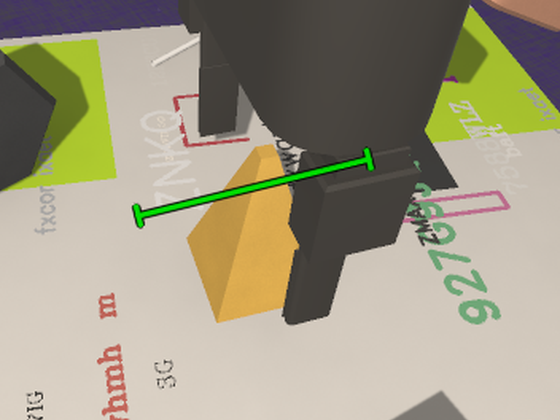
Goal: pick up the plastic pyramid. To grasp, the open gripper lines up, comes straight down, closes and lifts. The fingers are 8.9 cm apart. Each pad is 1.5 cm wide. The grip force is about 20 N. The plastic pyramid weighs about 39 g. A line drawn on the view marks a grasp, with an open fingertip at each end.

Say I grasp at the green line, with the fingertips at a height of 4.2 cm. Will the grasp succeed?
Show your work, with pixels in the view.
Open fingertips: (138, 215) and (368, 159)
Way in: clear.
The fingers overlap it by 2.1 cm from their tips.
Width at the pads: 1.8 cm
Once gripped, the pads press on it about 15° from head-on.
Weight: about 39 g
Center of mass: (255, 237), 0.3 cm horizontally from the middle of where it's gripped
The pads can hold that.
Answer: Yes
